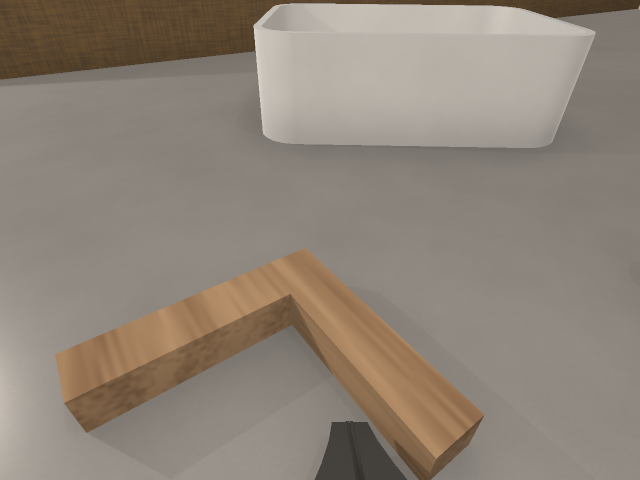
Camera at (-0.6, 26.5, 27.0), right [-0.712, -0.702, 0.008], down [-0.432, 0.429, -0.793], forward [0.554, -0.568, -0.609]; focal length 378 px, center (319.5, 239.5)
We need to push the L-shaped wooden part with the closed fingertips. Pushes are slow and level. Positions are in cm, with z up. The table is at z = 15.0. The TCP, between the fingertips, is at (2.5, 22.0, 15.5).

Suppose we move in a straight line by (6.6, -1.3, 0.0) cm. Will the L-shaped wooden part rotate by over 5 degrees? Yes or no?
No

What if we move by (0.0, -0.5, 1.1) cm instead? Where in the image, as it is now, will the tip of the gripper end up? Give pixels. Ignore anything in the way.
(360, 406)

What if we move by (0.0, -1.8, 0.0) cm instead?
(386, 396)

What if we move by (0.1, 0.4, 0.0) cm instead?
(337, 445)
